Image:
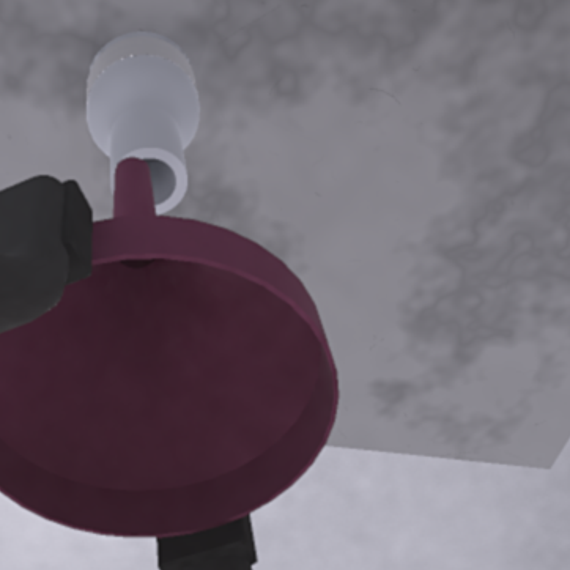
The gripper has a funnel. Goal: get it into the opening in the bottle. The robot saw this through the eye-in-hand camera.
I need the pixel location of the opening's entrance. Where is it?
(148, 182)
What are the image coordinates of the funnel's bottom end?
(132, 172)
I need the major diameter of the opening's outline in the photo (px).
55 px
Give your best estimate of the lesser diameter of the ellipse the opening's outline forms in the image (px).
48 px
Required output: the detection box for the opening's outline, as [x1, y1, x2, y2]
[121, 158, 176, 206]
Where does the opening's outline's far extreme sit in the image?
(150, 206)
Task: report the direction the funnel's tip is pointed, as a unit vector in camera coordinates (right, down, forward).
[0.00, -0.58, 0.81]
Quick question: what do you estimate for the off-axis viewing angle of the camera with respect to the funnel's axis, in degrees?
28 degrees
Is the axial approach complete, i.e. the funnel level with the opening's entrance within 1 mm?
No
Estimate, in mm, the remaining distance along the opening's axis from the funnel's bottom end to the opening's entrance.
10.1 mm
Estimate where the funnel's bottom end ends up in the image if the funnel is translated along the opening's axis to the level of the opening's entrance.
(131, 151)
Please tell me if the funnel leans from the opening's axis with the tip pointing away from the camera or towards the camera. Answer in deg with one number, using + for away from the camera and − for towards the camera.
0
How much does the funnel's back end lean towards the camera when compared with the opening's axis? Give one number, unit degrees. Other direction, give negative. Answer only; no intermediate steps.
0
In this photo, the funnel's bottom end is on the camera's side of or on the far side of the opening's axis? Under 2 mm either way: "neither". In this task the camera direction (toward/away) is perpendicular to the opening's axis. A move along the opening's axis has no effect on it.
Camera's side
